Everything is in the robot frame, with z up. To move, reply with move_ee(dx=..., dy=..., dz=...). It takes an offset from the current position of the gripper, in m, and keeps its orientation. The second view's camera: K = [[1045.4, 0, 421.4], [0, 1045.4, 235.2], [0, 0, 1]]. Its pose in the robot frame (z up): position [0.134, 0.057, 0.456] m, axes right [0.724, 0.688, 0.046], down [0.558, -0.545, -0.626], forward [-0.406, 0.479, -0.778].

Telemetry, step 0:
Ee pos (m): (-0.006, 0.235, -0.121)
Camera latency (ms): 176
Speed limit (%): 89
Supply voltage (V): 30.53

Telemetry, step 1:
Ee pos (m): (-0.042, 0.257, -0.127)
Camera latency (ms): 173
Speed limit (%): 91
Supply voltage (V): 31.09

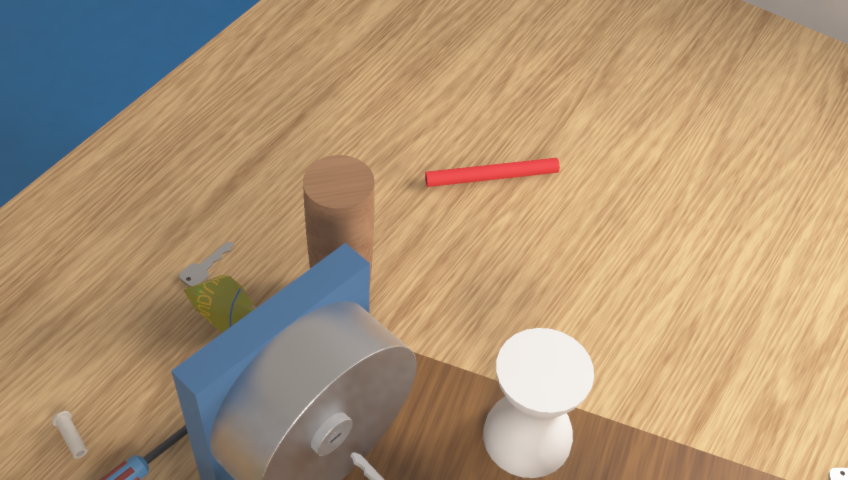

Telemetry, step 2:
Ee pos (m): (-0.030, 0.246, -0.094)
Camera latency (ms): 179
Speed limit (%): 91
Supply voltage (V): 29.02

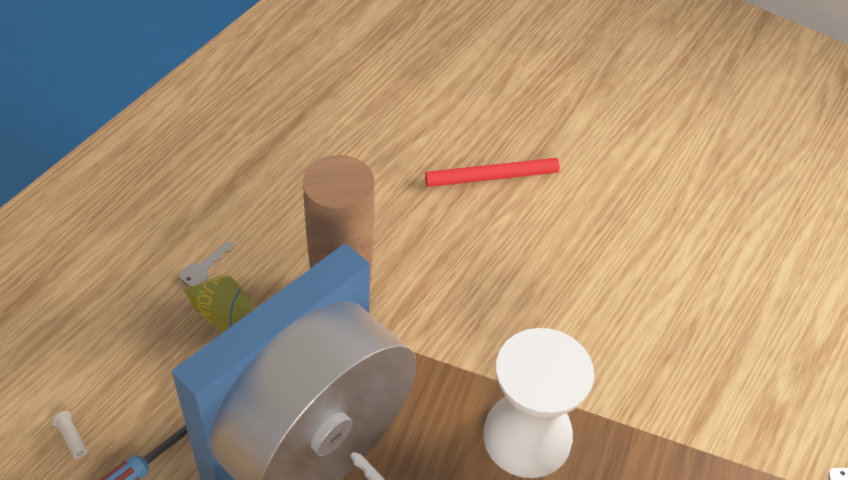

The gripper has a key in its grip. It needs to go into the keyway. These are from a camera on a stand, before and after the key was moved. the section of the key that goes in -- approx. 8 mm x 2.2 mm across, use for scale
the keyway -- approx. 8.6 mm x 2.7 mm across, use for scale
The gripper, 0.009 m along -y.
move_ee(dx=0.000, dy=-0.009, dz=0.000)

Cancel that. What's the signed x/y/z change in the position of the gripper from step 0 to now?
(-0.024, 0.011, 0.027)

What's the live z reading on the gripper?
-0.094 m

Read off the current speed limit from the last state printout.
91%
